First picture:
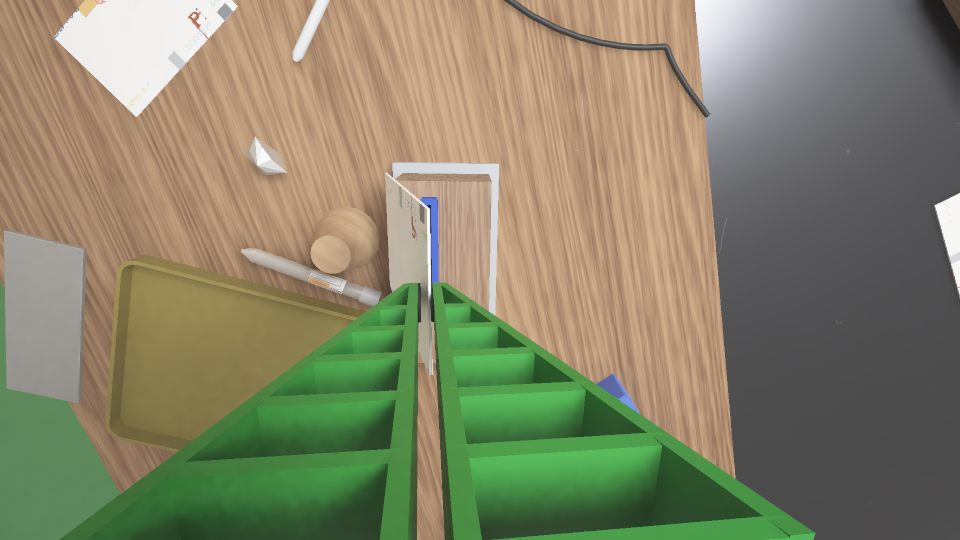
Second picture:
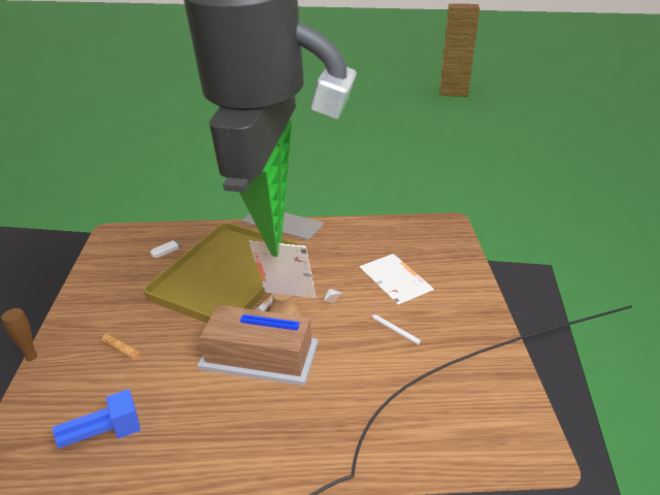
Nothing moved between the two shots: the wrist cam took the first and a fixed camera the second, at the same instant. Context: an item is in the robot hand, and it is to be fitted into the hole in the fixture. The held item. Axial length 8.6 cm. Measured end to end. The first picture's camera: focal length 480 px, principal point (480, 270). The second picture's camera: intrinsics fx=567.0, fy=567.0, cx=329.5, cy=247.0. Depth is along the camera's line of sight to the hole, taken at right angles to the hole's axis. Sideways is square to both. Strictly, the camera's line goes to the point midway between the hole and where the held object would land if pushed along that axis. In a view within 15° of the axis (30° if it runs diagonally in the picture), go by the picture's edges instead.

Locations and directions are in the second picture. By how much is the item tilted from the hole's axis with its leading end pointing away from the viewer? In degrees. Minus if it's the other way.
+16
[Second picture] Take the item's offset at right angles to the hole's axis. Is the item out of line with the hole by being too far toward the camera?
No
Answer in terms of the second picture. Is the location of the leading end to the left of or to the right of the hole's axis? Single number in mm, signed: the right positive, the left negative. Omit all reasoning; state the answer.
+23.3
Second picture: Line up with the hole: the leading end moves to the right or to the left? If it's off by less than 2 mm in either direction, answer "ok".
left
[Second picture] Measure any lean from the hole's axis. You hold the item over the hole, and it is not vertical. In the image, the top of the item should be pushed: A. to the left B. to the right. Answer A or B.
B
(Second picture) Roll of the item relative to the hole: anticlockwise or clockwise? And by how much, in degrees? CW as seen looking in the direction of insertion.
0°
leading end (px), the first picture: (388, 231)
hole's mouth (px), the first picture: (429, 257)
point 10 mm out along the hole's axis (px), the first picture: (428, 262)
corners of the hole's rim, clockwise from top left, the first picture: (426, 205), (430, 205), (432, 305), (428, 305)
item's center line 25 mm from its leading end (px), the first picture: (397, 245)
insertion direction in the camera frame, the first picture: [-0.02, -0.30, 0.95]
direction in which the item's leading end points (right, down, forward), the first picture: [-0.32, -0.30, 0.90]
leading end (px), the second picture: (290, 294)
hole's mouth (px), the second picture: (269, 320)
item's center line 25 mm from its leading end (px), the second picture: (286, 281)
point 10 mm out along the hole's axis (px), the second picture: (268, 313)
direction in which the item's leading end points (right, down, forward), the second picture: [0.09, 0.61, 0.79]
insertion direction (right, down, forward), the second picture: [0.01, 0.81, 0.58]
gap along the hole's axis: 23.6 mm
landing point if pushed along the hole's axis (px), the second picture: (291, 312)
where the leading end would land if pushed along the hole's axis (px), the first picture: (395, 221)
